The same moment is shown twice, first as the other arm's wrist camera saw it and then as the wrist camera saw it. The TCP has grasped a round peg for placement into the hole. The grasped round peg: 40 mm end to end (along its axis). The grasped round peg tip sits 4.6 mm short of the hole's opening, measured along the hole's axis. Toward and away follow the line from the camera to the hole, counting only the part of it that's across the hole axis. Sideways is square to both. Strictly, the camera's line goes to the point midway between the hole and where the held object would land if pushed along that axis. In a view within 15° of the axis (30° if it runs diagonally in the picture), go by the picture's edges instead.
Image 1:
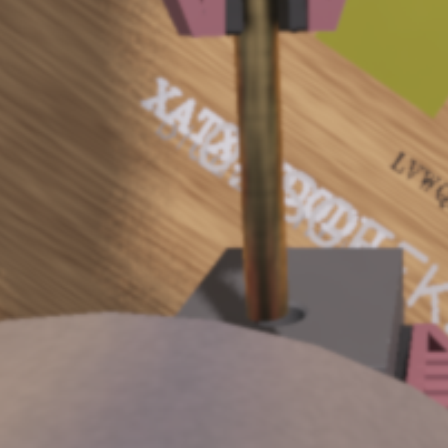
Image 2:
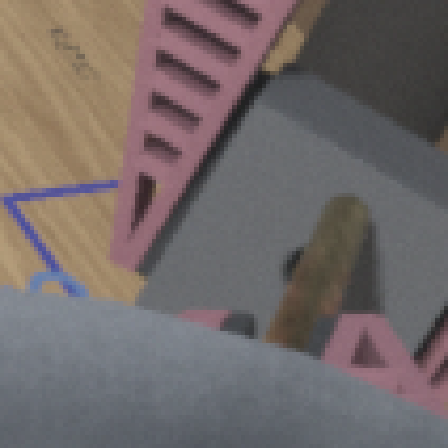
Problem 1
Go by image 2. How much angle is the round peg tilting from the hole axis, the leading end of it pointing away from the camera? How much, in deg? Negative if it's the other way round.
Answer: 0

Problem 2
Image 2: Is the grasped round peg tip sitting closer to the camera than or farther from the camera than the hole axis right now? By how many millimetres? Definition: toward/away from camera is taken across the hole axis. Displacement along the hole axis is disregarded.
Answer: Closer, 9.4 mm

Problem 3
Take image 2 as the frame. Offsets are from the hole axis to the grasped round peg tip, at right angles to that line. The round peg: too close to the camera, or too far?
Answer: Too close
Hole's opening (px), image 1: [279, 313]
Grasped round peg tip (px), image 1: [267, 312]
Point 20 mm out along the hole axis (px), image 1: [273, 161]
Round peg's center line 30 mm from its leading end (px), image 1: [257, 54]
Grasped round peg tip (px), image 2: [346, 217]
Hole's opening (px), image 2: [313, 278]
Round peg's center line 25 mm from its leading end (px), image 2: [302, 322]
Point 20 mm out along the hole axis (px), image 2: [276, 365]
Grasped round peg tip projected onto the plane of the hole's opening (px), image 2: [352, 201]
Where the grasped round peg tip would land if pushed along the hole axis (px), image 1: [269, 349]
